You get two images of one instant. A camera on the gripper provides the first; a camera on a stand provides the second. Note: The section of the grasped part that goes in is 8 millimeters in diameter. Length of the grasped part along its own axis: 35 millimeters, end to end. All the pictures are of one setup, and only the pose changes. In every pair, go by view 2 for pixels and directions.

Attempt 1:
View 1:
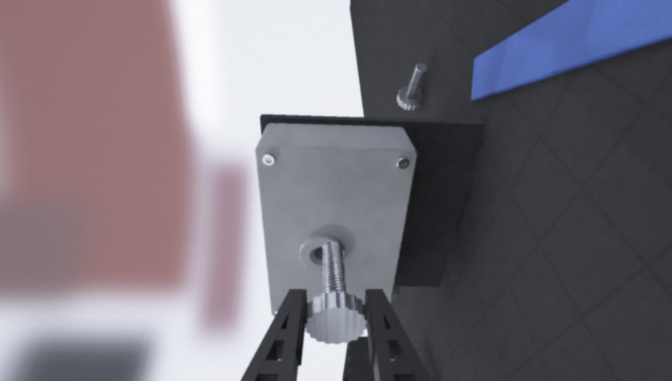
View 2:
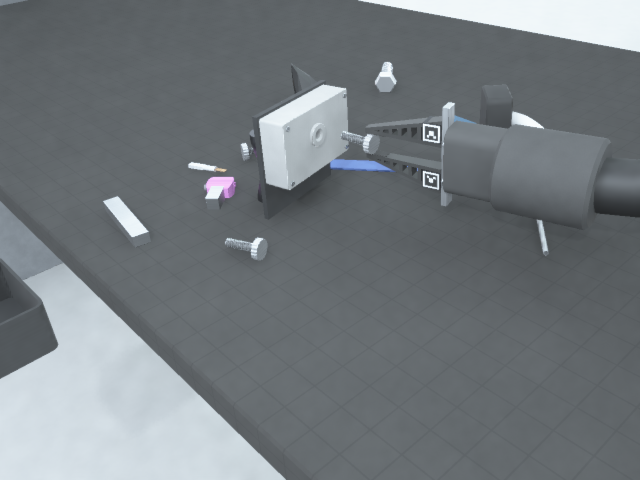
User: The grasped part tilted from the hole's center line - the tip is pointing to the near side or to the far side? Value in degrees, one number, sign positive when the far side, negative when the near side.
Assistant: +2

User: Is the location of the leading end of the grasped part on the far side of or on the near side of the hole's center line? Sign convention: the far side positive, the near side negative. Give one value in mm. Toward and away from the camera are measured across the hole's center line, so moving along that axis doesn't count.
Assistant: +17.6

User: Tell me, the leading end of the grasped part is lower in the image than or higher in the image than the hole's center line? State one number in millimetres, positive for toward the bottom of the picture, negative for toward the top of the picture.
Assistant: -4.8
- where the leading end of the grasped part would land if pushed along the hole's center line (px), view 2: [330, 132]

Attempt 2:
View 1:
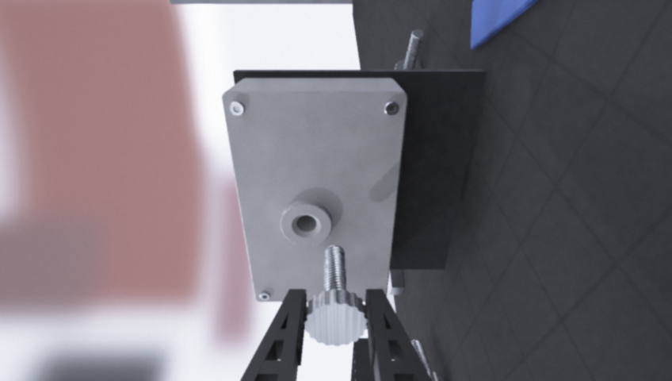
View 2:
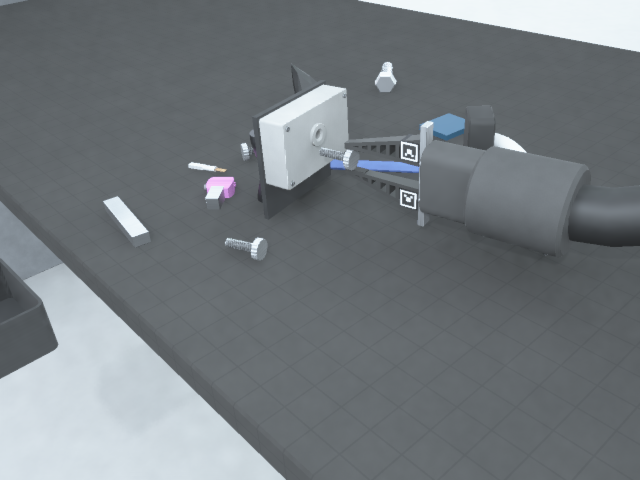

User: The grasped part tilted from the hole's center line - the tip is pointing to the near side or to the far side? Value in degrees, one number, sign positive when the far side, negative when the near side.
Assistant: -1

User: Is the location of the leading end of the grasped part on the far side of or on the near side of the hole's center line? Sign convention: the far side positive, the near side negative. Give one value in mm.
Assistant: -1.0

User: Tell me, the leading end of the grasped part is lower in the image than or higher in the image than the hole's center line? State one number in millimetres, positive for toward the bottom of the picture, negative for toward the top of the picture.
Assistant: +13.9
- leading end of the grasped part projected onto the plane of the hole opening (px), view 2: [315, 149]

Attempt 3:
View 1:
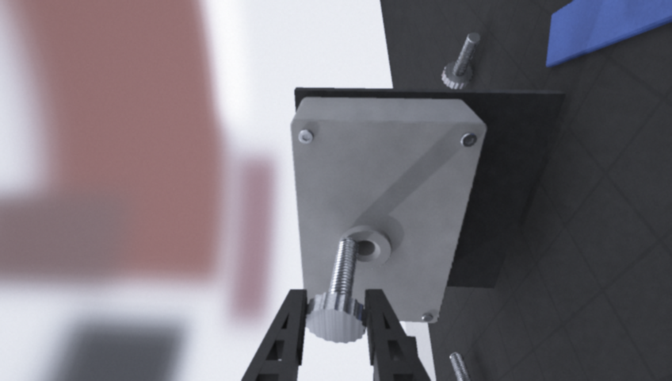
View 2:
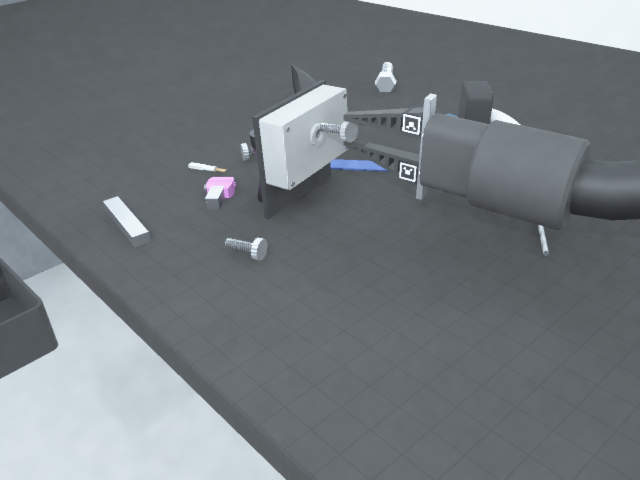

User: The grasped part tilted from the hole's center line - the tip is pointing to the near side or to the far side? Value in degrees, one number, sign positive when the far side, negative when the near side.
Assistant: +8

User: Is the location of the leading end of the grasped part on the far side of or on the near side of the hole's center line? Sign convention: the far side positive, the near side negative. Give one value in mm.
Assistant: +0.3

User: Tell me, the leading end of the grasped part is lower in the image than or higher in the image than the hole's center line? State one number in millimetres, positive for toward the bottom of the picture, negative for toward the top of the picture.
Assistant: -7.6
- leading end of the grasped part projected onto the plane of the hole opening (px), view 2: [321, 126]

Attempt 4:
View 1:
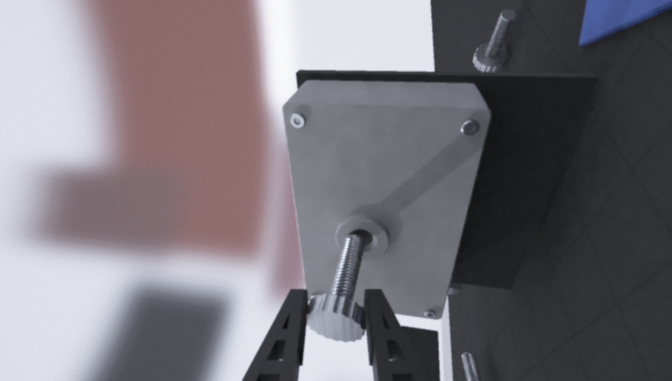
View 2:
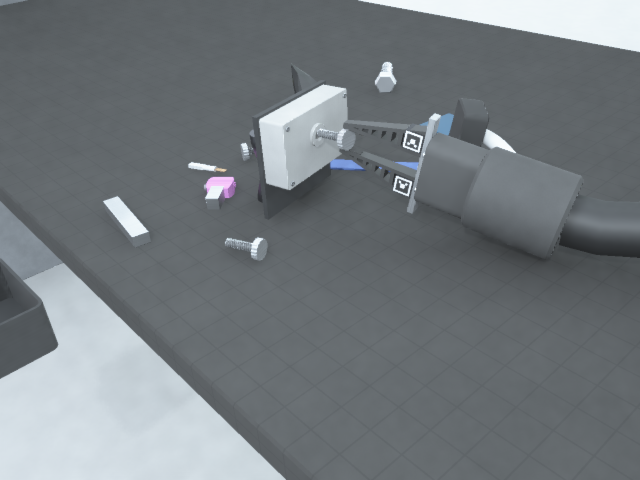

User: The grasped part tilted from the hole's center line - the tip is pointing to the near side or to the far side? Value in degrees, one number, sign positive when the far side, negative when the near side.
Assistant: +8

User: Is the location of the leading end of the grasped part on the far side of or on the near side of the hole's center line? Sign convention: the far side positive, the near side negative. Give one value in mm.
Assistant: -1.0

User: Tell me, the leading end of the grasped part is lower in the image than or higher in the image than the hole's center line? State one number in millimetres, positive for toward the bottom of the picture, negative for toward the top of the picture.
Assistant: -2.2
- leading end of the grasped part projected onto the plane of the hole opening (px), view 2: [319, 132]
